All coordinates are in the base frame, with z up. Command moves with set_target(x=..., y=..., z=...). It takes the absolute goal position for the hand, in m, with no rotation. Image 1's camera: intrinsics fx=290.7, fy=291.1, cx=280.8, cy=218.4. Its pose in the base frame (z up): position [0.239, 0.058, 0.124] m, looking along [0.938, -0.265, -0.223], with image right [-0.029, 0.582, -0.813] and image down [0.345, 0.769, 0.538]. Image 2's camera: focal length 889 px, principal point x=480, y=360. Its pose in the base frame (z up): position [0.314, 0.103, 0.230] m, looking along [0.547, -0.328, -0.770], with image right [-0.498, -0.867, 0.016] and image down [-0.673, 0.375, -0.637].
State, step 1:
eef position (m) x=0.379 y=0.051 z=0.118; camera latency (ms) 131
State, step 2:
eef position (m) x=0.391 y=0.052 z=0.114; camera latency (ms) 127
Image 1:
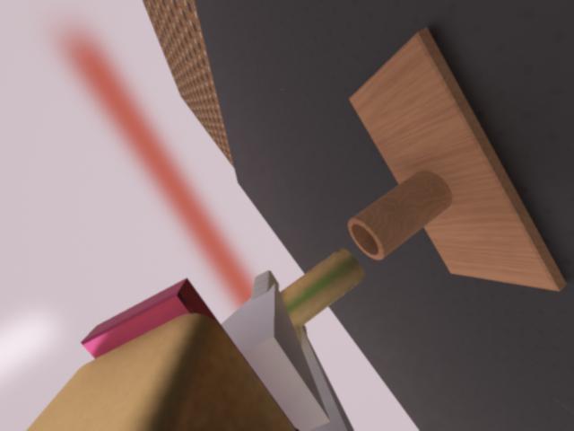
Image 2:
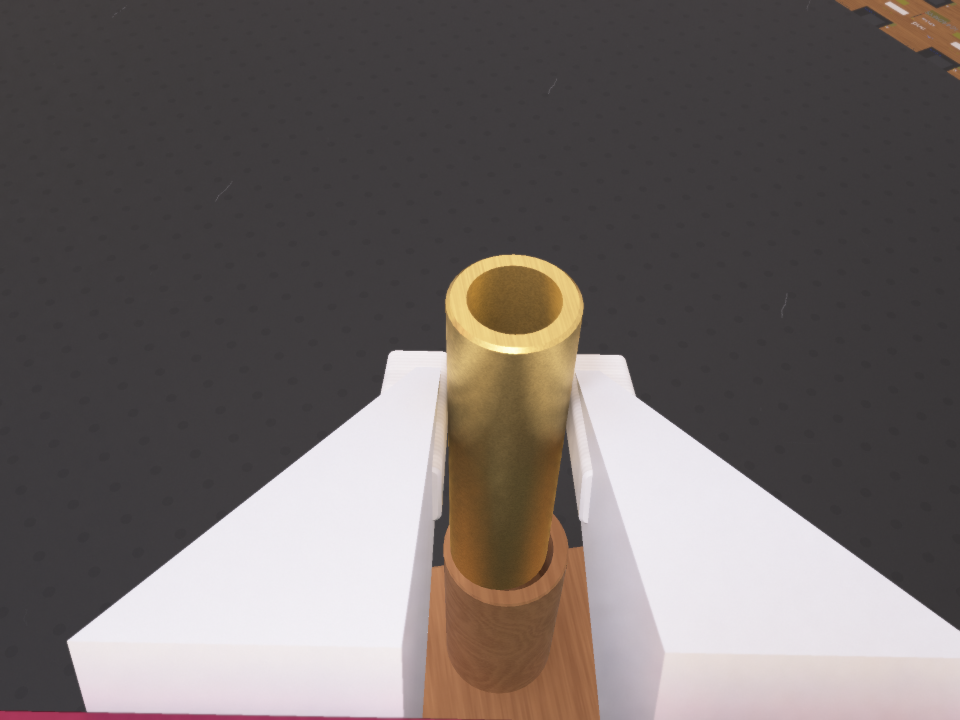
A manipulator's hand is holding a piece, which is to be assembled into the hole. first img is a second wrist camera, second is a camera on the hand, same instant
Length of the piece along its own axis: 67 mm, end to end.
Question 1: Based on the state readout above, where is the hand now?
x=0.391 y=0.052 z=0.114
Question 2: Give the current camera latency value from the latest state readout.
127 ms
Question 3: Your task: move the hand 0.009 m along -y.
set_target(x=0.391, y=0.043, z=0.114)
